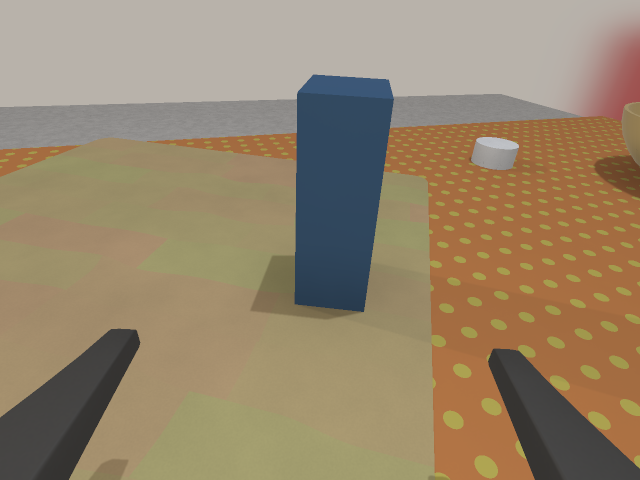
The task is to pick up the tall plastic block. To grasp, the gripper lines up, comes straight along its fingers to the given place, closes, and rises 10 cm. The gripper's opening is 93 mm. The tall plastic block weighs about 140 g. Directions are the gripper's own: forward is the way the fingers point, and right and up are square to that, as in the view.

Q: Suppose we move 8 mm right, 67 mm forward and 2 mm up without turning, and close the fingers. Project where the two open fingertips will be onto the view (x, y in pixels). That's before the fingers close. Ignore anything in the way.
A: (227, 214) and (452, 226)

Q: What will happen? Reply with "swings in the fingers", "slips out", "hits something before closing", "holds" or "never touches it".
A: never touches it
